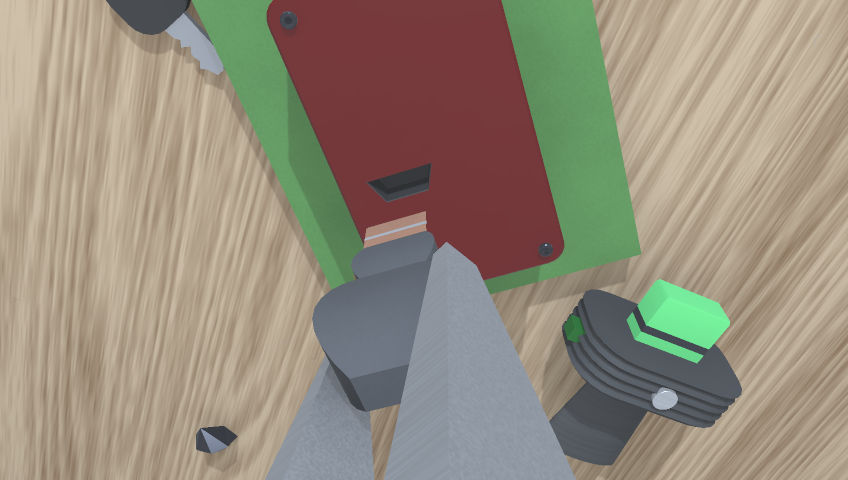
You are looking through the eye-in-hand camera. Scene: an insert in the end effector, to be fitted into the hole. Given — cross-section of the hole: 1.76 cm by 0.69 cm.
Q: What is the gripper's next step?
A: It's lined up and straight, so push it straight in.
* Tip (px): (399, 228)
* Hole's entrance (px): (403, 184)
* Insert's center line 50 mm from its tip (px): (391, 368)
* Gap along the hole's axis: 22.4 mm
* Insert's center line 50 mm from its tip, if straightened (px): (391, 368)
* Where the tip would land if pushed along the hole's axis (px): (402, 186)
